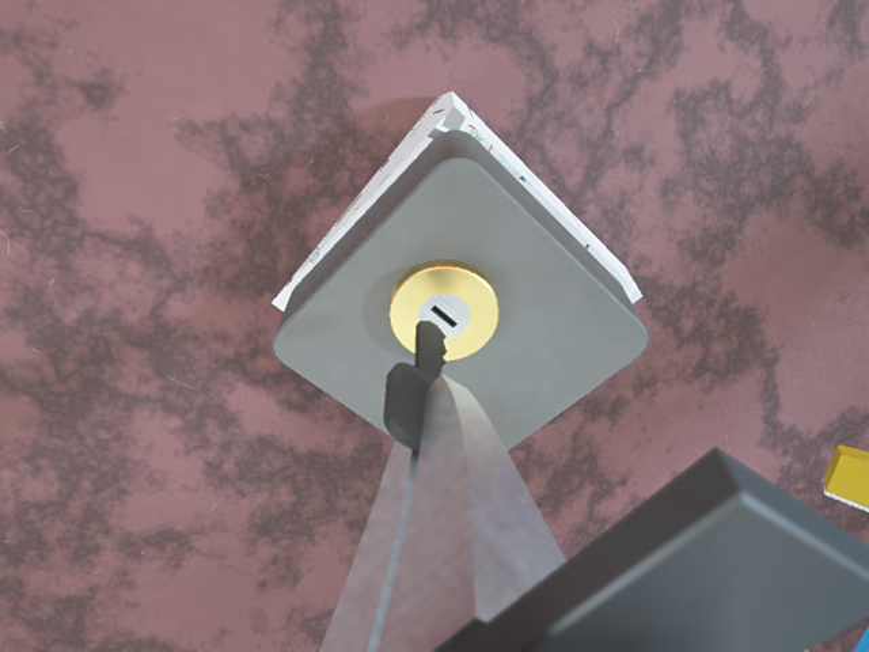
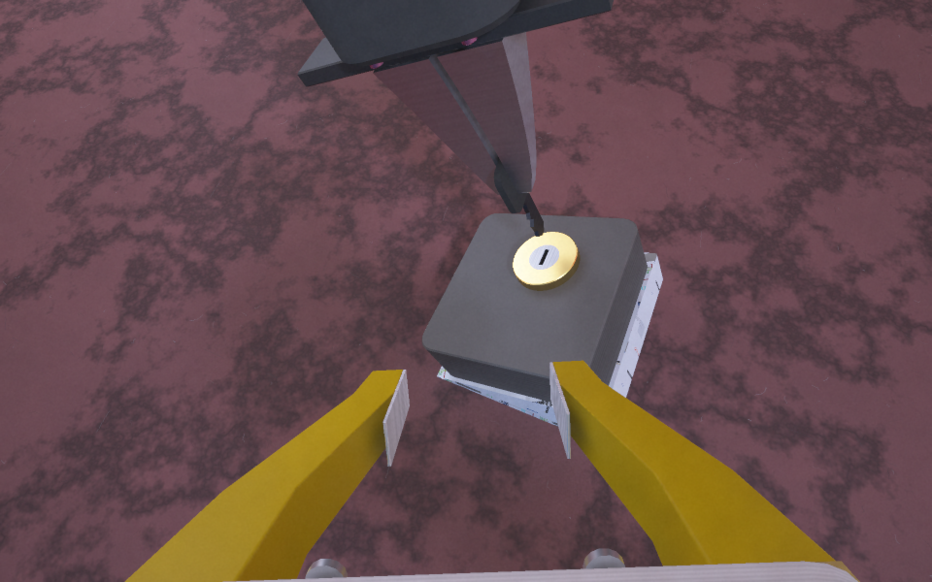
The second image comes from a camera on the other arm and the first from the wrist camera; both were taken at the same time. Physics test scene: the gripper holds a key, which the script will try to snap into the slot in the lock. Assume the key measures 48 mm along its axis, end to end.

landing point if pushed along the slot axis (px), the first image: (431, 304)
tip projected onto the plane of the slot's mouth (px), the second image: (548, 248)
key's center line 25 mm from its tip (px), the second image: (522, 196)
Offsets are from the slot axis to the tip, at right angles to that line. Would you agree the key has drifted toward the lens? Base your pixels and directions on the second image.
No
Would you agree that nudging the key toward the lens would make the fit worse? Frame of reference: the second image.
No
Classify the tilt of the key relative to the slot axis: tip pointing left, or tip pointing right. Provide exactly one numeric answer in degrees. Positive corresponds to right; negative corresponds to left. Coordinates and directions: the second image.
1
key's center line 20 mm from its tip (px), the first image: (431, 370)
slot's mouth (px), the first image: (444, 316)
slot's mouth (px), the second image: (544, 257)
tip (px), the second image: (541, 233)
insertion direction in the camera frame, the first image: [0.00, -0.53, 0.85]
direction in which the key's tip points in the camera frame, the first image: [-0.01, -0.55, 0.83]
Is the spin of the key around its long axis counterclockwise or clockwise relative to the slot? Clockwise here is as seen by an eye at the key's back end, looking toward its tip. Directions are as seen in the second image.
counterclockwise
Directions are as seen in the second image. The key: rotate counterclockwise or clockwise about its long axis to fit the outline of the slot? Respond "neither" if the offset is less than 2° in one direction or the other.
clockwise
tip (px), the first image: (431, 325)
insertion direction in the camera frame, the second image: [0.40, 0.57, 0.72]
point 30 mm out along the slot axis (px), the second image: (522, 214)
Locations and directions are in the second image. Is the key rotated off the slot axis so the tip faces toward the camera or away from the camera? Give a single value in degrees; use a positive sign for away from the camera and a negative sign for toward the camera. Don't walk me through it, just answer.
1
